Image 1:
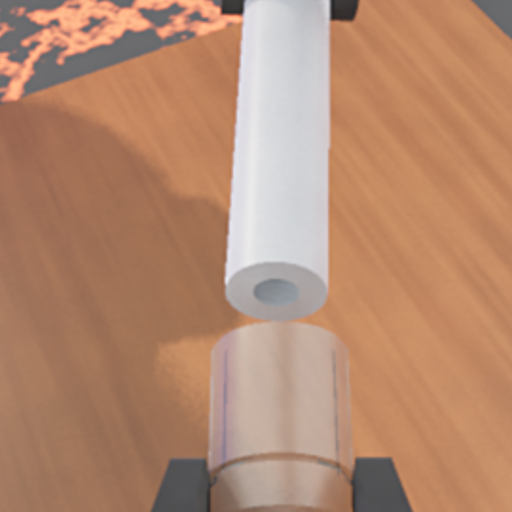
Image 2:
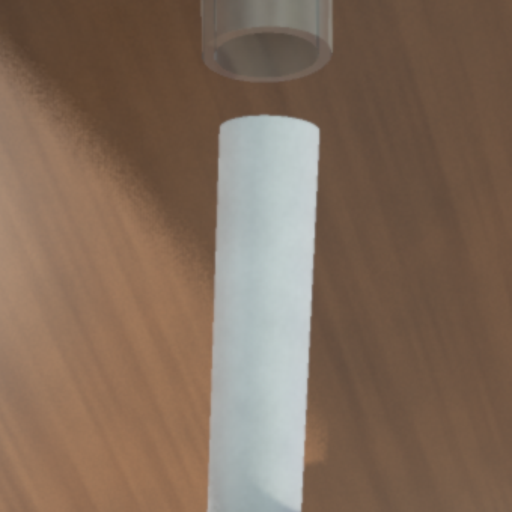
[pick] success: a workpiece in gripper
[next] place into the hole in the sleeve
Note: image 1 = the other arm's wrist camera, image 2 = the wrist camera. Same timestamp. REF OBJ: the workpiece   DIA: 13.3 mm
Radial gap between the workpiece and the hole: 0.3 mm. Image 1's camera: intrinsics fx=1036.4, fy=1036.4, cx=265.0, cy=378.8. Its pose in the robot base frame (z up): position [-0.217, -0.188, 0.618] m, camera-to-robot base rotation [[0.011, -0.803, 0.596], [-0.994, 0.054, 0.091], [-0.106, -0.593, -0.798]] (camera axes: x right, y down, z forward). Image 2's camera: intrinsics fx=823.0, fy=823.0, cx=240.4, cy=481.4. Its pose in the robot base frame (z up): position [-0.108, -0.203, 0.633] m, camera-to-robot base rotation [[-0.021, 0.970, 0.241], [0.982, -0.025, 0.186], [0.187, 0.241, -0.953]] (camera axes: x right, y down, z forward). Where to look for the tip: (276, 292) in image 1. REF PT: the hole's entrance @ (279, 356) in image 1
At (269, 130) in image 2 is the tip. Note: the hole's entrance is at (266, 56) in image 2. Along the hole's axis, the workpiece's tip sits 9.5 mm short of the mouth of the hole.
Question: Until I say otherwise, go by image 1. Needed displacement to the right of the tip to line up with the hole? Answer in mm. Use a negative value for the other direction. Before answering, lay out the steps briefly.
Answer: Tip at (276, 292), hole at (279, 356)
Gap along the axis ≈ 9.5 mm
Pushed straight in, it lands at (276, 356)
Its miss has a component of 3.0 px to the left
Scale that way ≈ 7.94 px/mm
Offset = 3.0 / 7.94 = 0.4 mm
Final answer: 0.4

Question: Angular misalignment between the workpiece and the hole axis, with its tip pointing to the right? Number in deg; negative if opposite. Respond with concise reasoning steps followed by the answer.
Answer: Tip at (276, 292)
50 mm back along its center line: (286, 29)
If it were straight, that would be at (274, 13)
The difference has a component of 11.9 px to the right
At about 6.51 px/mm, that's 11.9 / 6.51 = 1.8 mm
Its tail end leans asin(1.8 / 50) = 2° that way, so its tip points to the left
Final answer: -2

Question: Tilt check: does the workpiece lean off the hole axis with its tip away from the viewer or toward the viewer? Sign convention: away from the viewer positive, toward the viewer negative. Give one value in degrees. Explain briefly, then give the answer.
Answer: Tip at (276, 292)
50 mm back along its center line: (286, 29)
If it were straight, that would be at (274, 13)
The difference has a component of 15.0 px away from the viewer
At about 4.99 px/mm, that's 15.0 / 4.99 = 3.0 mm
Its tail end leans asin(3.0 / 50) = 3° that way, so its tip points toward the viewer
Final answer: -3

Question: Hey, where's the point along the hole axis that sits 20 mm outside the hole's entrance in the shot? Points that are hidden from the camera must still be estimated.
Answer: (278, 225)

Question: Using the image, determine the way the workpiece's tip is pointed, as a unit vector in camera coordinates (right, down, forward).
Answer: [-0.04, 0.86, -0.51]

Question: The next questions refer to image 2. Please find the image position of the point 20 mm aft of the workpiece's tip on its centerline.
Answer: (263, 283)

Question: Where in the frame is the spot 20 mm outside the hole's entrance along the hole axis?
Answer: (266, 211)

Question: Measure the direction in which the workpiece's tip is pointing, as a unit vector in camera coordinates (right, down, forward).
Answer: [0.04, -0.99, -0.14]

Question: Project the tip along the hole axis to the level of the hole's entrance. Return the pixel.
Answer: (269, 56)

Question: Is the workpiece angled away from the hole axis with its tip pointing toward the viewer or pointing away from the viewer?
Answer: toward

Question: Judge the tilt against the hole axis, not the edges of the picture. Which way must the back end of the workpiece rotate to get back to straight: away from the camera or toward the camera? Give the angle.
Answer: Toward the camera, 3°
